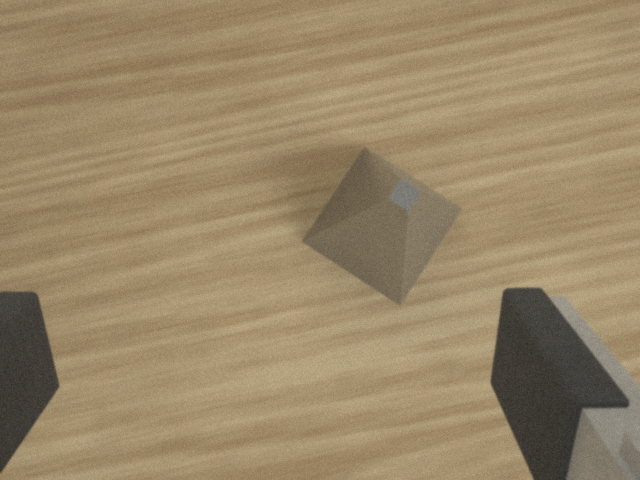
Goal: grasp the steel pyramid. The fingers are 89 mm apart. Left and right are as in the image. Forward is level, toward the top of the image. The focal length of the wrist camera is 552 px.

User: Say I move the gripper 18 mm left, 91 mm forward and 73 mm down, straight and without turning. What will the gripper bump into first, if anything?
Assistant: Nothing
